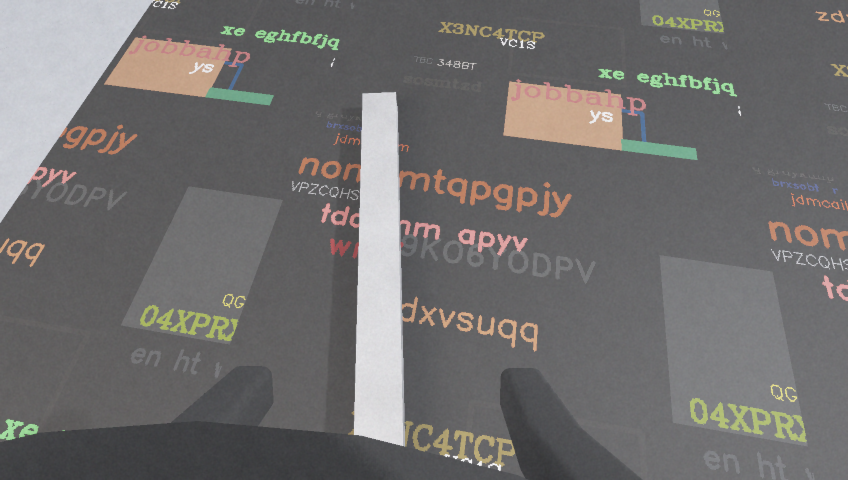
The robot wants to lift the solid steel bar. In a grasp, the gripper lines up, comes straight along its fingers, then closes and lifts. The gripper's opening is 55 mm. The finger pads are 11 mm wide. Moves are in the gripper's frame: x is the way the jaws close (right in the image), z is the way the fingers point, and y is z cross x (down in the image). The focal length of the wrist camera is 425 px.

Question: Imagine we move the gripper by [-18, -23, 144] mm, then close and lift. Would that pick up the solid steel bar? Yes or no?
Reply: Yes

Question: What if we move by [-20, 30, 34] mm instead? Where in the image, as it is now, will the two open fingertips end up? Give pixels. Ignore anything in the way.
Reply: [255, 420] and [420, 421]

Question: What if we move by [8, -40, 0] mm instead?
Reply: [297, 223] and [540, 224]

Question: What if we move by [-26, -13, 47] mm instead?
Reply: [245, 283] and [403, 284]

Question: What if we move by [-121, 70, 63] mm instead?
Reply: [47, 466] and [178, 467]

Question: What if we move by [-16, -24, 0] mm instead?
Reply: [200, 291] and [435, 293]

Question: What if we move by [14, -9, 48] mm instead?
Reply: [360, 296] and [517, 297]
